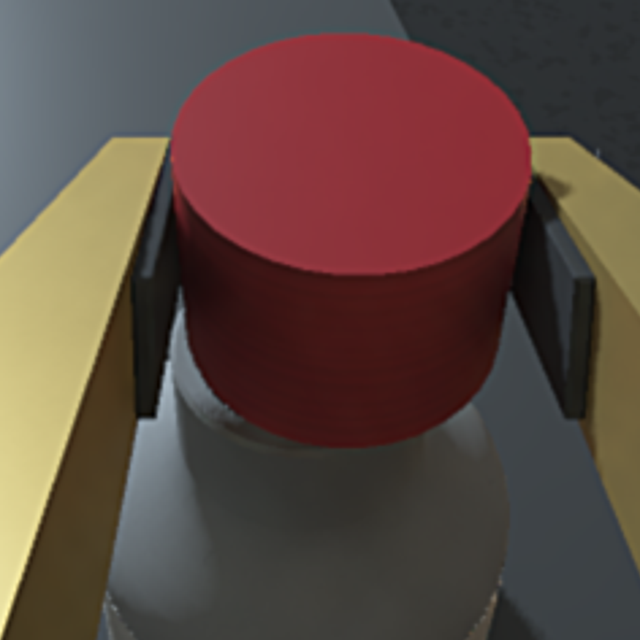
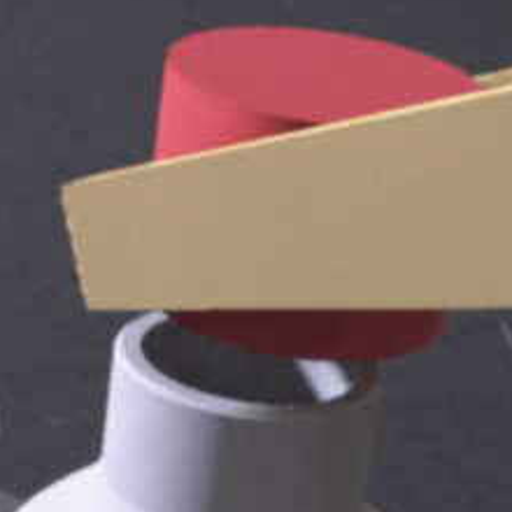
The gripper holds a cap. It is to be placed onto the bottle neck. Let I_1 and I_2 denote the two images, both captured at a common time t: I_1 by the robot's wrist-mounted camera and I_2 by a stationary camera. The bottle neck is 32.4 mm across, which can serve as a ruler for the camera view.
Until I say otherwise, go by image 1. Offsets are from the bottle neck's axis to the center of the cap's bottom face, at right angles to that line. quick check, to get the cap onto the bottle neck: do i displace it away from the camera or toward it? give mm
away from the camera, 1.8 mm
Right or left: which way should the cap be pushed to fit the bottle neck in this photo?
It should be pushed to the left.
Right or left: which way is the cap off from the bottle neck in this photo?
It's off to the right.
